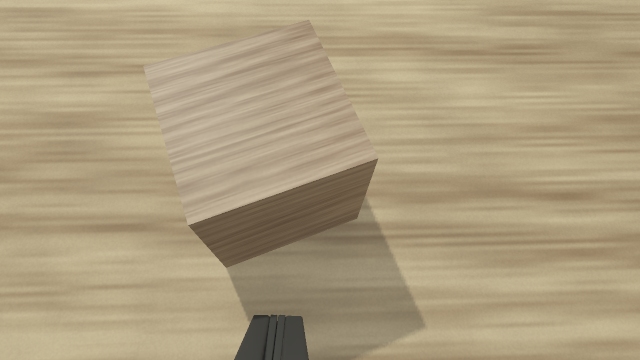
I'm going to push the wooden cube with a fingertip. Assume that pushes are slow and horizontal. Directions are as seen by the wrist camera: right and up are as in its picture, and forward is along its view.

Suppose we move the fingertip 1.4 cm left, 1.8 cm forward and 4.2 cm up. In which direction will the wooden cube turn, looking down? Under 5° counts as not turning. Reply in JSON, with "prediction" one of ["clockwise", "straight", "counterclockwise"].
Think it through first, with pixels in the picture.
The push goes from [278, 336] to [242, 188].
In the picture, it goes mostly up.
The center of mass is at [264, 152]. Projected to the push's height, it's at [267, 166].
The push's line passes left of the center of mass.
Pushing up, left of the center of mass, turns it clockwise.
Answer: {"prediction": "clockwise"}
